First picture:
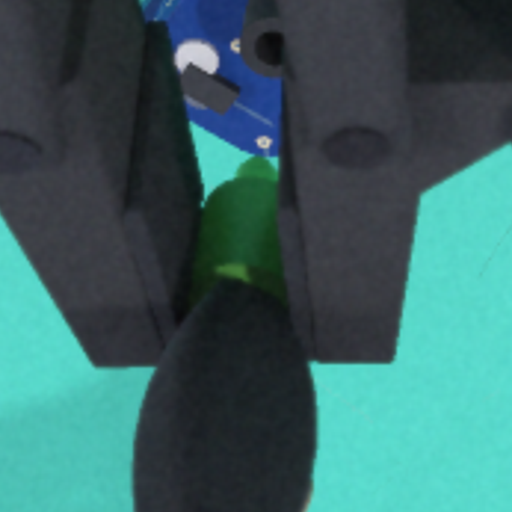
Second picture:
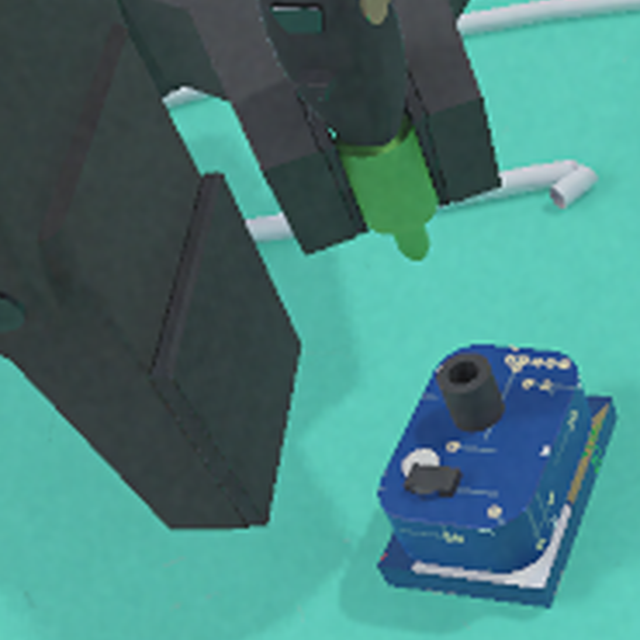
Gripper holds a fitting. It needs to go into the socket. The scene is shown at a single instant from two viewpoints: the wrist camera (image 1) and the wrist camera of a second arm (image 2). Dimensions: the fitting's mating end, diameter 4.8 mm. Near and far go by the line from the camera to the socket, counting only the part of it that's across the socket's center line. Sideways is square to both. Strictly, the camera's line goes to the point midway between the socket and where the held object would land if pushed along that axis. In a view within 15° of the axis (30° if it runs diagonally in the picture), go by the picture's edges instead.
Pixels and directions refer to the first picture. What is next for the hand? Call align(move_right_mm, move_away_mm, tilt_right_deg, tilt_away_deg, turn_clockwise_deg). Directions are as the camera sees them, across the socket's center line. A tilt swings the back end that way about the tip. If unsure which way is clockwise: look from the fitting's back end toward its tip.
align(-0.1, 0.1, -1, -1, 0)
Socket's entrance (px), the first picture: x=274, y=48
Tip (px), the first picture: x=258, y=165
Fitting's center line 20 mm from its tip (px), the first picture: x=244, y=288
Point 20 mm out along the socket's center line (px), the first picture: x=261, y=138
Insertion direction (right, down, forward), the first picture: [-0.02, -0.61, 0.79]
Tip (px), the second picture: x=418, y=254
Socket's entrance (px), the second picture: x=463, y=372
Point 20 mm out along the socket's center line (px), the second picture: x=428, y=282
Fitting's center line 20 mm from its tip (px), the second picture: x=377, y=145
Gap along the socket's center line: 25.4 mm
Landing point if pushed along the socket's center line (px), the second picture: x=464, y=372
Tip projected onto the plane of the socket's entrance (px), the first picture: x=275, y=48
